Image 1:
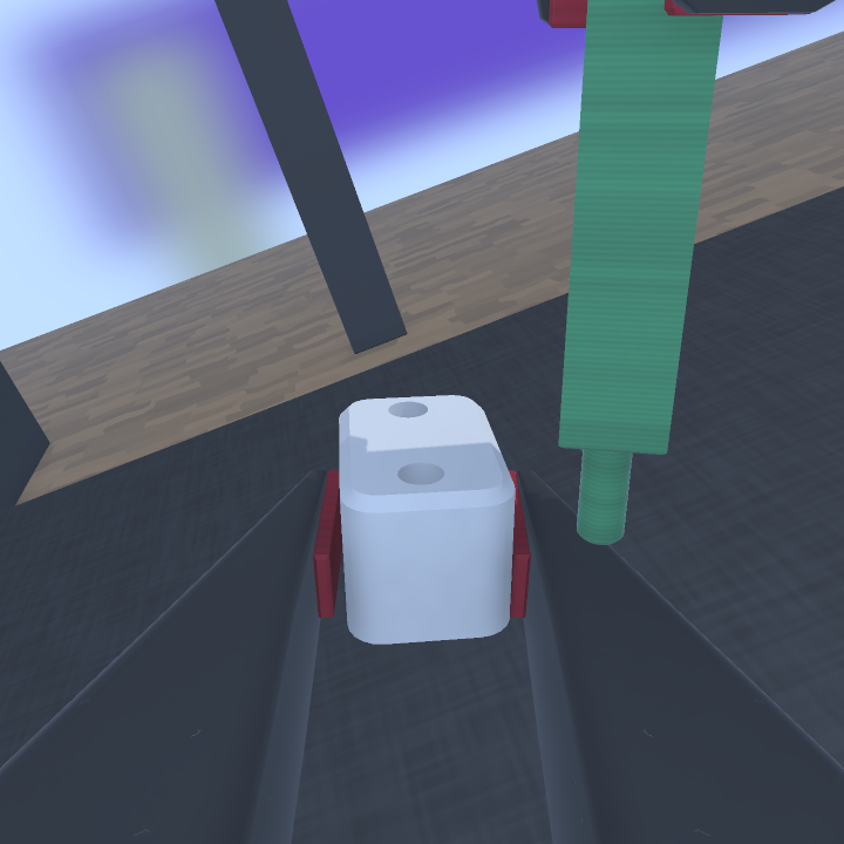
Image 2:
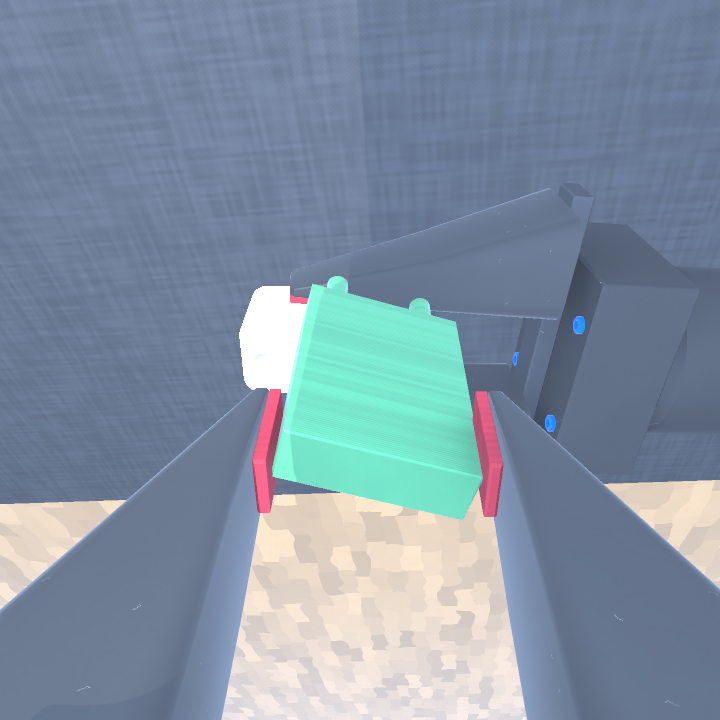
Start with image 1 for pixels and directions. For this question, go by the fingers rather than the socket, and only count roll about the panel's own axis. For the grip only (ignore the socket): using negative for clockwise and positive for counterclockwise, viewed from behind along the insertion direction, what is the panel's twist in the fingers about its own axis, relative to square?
-16°
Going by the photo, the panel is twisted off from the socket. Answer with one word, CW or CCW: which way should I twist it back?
CCW
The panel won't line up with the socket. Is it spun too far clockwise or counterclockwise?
It's spun 16° too far clockwise.
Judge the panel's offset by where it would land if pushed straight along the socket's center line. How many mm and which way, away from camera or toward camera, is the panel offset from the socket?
16 mm toward the camera.
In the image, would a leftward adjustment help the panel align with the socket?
Yes
